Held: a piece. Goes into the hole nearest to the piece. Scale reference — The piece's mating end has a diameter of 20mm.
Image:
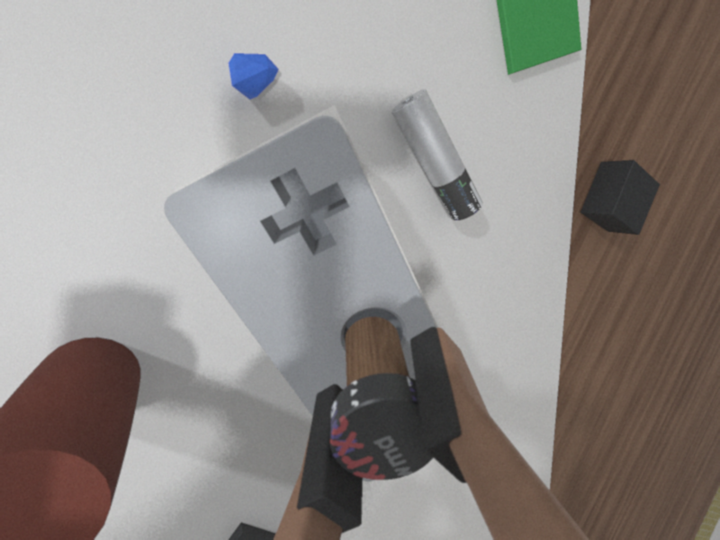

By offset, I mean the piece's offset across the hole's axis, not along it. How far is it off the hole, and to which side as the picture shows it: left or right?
0.9 mm to the left
